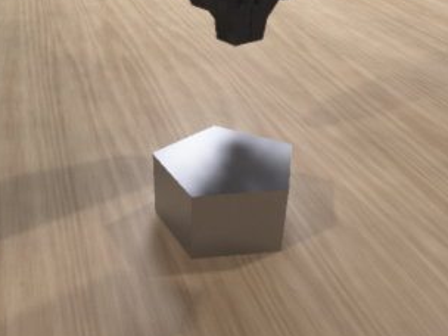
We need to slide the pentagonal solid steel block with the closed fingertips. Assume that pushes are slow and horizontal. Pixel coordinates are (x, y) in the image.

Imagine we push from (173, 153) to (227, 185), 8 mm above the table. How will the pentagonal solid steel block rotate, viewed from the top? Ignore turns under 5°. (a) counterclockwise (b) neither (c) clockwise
c
